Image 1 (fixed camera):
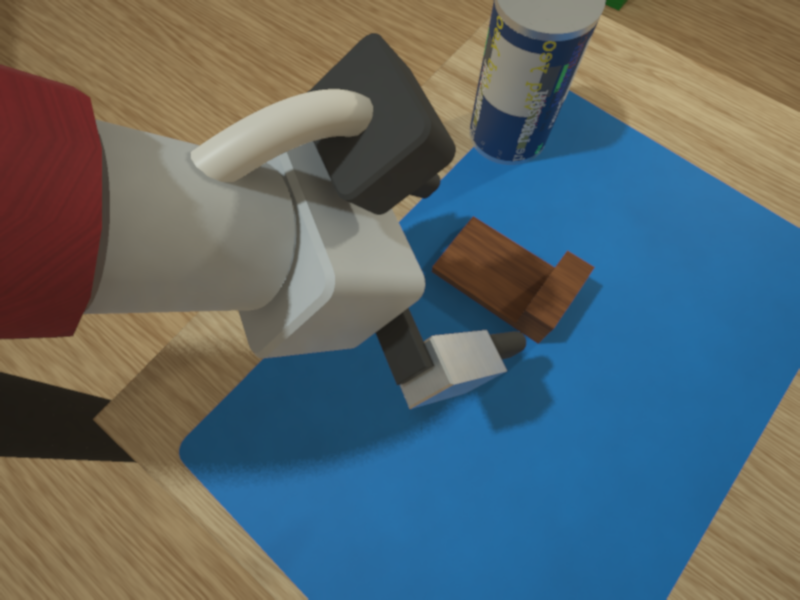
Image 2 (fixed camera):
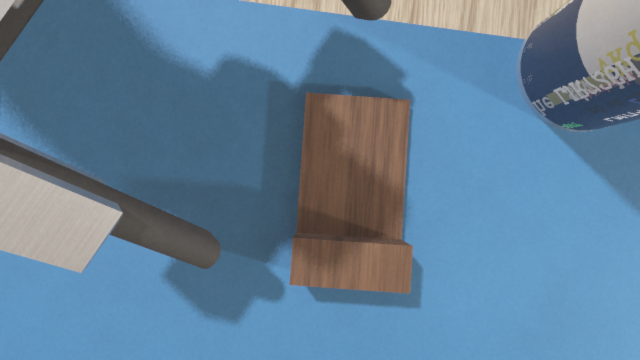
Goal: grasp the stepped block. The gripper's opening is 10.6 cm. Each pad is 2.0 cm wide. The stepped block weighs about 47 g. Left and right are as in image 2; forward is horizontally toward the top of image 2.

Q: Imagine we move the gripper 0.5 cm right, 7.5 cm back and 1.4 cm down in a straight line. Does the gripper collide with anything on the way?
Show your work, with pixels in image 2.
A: Path of the gripper's tip: (291, 128) to (304, 307)
Height above the table: 5.8 cm to 4.3 cm
Nothing is in the way.
Answer: No.
